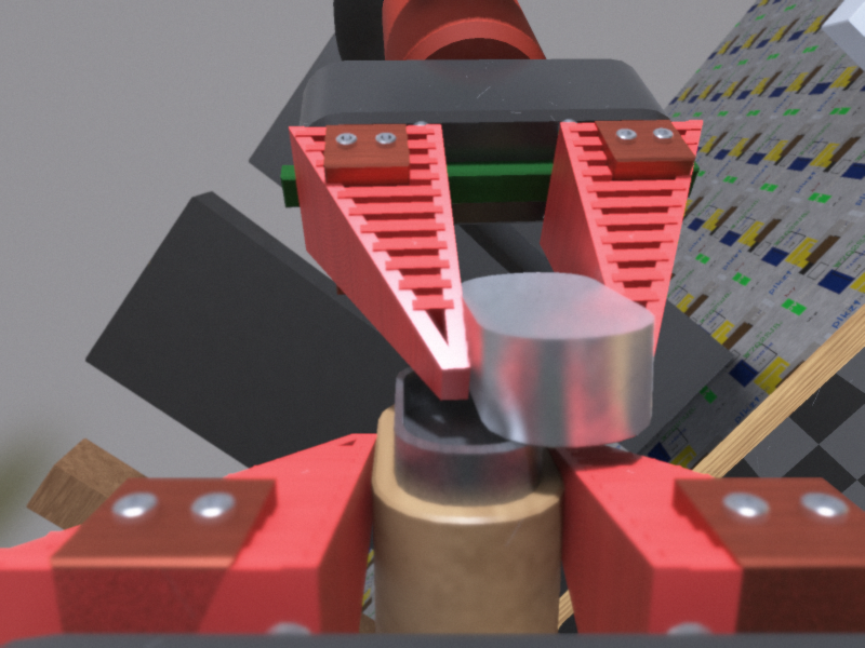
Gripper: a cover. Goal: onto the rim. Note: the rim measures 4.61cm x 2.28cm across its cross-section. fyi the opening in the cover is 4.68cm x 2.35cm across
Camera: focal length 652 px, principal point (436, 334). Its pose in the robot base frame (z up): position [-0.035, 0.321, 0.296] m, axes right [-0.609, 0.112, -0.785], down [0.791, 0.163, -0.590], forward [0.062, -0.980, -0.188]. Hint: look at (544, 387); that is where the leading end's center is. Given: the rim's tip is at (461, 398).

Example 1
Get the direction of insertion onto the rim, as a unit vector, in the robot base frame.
[0.78, -0.07, -0.62]
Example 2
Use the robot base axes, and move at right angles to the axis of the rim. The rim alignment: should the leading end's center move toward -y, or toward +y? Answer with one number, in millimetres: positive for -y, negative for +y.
-0.6
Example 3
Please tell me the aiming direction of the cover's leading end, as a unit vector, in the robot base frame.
[0.74, -0.10, -0.66]
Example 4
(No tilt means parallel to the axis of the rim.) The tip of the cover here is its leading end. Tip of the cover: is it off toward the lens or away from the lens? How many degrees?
Away from the lens, 2.2°
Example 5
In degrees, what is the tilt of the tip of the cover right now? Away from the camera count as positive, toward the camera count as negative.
+2.2°
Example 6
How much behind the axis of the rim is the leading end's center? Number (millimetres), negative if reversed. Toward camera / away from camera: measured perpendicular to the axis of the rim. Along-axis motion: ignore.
3.8
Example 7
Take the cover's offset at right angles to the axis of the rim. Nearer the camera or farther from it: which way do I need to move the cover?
Nearer the camera.
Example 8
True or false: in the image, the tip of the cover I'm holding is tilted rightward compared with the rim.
True
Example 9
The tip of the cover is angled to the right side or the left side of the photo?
It is angled to the right side.
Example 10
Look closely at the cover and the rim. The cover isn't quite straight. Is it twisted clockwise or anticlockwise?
anticlockwise
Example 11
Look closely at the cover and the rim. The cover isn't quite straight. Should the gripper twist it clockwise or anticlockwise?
clockwise
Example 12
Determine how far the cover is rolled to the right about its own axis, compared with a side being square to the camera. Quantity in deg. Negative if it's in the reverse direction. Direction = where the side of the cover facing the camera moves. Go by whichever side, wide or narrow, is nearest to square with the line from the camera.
13.8
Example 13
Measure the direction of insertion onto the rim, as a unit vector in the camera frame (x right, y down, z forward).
[0.00, 0.97, 0.23]
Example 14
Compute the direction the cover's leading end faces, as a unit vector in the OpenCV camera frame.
[0.05, 0.96, 0.27]
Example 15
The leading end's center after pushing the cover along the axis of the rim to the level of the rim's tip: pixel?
(543, 394)
